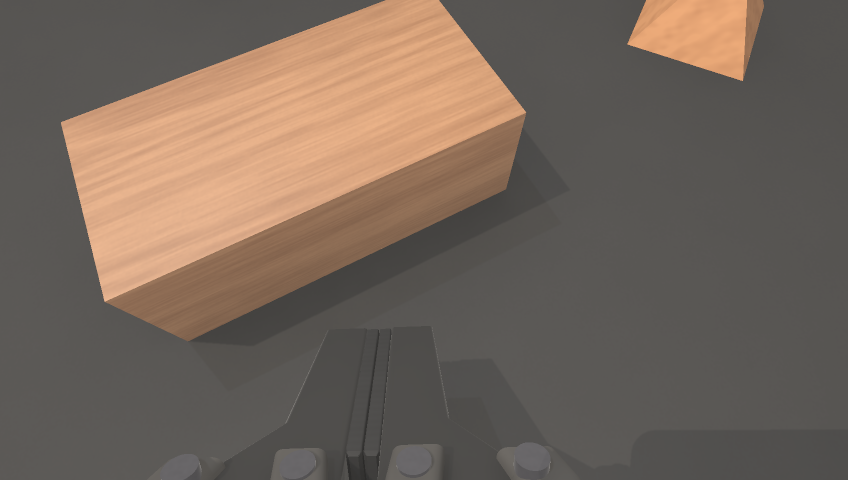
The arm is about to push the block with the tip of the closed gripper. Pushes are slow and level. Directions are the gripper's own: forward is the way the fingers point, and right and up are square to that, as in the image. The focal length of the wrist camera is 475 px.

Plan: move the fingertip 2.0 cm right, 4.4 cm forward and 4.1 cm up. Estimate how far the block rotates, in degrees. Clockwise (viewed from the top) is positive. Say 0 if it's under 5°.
-21
